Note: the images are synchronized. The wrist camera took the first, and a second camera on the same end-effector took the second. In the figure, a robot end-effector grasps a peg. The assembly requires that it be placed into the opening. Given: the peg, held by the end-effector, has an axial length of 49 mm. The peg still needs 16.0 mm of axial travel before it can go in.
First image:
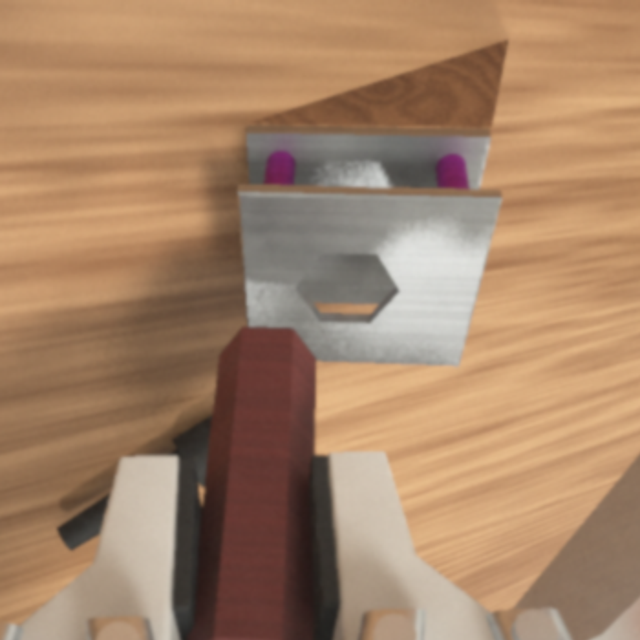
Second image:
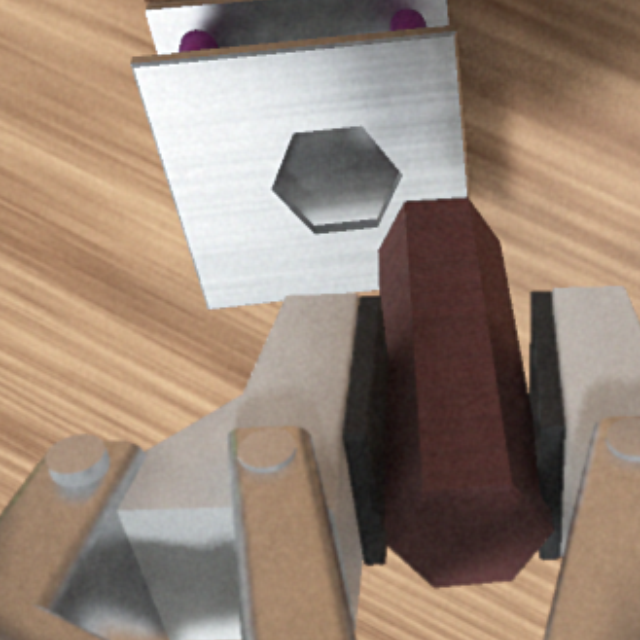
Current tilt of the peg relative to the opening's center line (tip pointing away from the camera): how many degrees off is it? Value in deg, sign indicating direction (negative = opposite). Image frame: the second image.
1
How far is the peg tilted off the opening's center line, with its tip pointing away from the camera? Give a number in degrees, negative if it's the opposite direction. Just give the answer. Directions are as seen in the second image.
1
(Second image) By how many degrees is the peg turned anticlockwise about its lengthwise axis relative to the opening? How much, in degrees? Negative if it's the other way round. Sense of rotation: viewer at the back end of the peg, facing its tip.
-2
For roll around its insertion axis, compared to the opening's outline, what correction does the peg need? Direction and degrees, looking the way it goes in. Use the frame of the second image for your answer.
Counterclockwise 2°
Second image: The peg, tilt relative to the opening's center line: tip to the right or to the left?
right
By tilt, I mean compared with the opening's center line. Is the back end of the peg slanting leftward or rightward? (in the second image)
It slants leftward.
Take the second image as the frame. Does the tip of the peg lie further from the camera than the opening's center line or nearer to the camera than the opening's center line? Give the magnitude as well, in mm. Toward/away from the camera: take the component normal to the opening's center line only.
0.2 mm further
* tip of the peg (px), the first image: (267, 354)
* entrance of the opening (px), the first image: (347, 289)
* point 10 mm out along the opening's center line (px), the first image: (346, 332)
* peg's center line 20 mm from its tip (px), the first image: (261, 461)
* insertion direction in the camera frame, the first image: [0.07, -0.80, 0.60]
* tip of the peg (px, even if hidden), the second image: (439, 244)
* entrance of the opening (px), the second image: (337, 182)
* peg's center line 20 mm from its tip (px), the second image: (449, 344)
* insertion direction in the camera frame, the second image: [-0.13, -0.70, 0.70]
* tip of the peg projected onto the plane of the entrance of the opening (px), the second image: (428, 177)
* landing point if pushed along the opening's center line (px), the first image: (274, 284)
